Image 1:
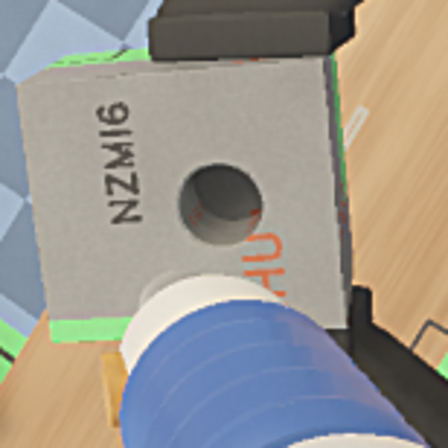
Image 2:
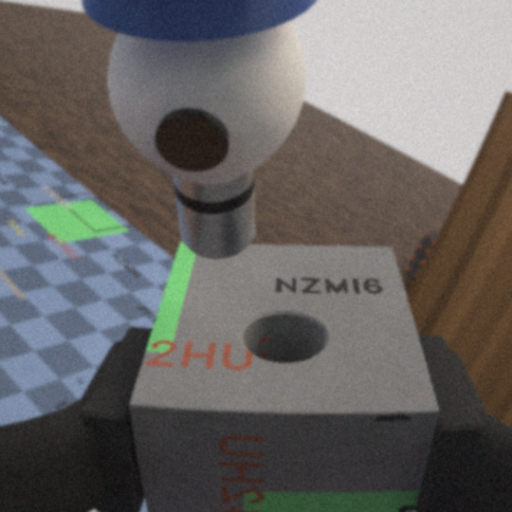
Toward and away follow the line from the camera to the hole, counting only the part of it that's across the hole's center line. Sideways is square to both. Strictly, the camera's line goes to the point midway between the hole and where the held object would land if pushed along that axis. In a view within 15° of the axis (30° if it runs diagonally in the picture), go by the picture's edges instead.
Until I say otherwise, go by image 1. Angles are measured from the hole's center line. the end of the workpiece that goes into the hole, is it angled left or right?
left

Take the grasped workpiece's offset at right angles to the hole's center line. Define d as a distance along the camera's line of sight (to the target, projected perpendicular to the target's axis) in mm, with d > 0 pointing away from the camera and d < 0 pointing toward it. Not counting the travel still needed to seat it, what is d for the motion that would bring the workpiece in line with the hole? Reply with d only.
-10.1

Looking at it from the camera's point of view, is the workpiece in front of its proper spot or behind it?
behind

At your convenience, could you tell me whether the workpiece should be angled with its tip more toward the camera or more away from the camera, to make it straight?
Toward

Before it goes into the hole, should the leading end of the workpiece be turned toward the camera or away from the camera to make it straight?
toward
